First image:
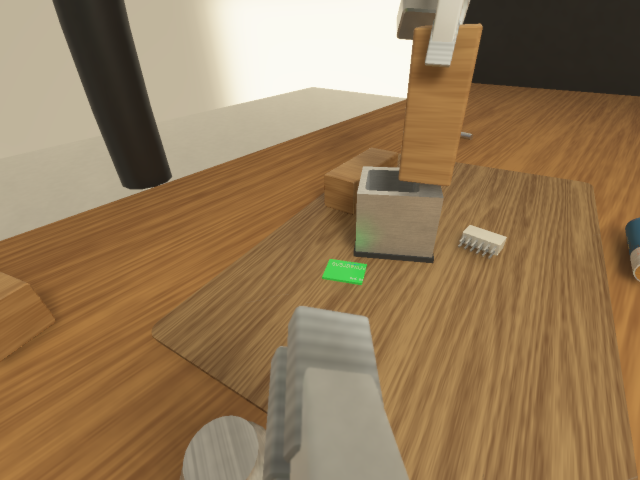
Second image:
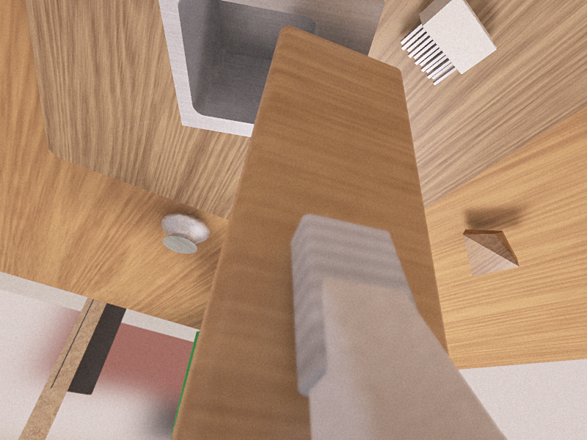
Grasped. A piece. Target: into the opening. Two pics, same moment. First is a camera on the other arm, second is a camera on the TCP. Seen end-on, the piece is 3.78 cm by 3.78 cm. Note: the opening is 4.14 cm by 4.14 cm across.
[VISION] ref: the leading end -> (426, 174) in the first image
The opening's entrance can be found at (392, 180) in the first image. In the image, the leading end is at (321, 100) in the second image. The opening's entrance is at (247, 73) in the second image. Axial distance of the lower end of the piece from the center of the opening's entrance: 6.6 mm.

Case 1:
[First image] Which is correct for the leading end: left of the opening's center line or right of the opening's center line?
Right
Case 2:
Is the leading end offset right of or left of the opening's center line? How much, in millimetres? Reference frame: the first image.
Right, 25.6 mm
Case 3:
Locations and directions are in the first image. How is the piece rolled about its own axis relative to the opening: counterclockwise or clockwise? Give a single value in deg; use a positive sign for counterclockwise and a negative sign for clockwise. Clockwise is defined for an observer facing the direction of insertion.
-10
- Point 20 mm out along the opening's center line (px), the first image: (394, 156)
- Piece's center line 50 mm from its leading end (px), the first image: (436, 107)
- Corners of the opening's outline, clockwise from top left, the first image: (368, 169), (417, 171), (419, 192), (364, 190)
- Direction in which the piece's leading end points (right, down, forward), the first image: [0.04, 0.82, 0.57]
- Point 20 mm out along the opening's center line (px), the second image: (235, 110)
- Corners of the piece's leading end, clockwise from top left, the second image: (284, 25), (400, 71), (347, 154), (256, 124)
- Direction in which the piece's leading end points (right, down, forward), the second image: [0.10, -0.81, 0.57]
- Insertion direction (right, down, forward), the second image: [0.10, -0.81, 0.57]
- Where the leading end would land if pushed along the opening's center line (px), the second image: (322, 89)
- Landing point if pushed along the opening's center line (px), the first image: (424, 181)
